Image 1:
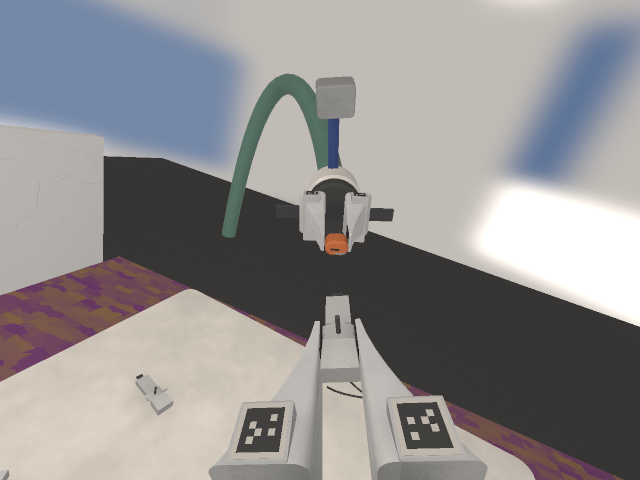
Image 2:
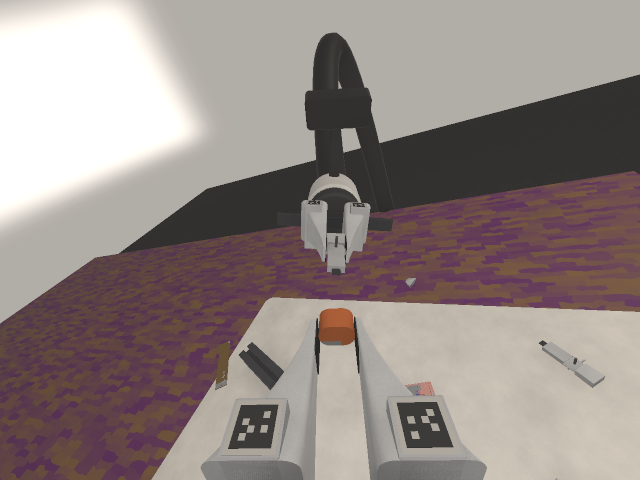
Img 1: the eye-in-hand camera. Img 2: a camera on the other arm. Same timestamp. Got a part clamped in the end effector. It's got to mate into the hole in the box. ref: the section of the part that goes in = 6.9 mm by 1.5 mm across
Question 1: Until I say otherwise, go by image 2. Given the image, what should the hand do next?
Swing the part's tail end 2 degrees away from the viewer, pivoting on its leading end. Twist it 7 degrees clockwise, as seen from its tail end. Shift the part 5.2 mm toward the viewer. Then guide it straight in.

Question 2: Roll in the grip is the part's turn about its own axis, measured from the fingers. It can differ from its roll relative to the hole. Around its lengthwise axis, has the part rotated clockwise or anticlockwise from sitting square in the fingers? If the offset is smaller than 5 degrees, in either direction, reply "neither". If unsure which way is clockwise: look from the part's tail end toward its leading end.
neither
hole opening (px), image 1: [335, 249]
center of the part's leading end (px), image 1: [337, 293]
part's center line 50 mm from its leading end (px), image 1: [339, 355]
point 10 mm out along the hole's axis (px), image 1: [335, 255]
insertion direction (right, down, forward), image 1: [0.03, -0.44, 0.90]
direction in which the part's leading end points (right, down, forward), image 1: [0.04, -0.40, 0.91]
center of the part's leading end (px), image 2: [336, 274]
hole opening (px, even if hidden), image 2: [338, 315]
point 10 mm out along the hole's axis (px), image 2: [338, 304]
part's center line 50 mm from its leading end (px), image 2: [335, 242]
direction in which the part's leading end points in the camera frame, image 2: [-0.04, 0.47, -0.88]
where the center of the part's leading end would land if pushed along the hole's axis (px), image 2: [338, 322]
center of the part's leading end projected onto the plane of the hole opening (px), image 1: [335, 255]
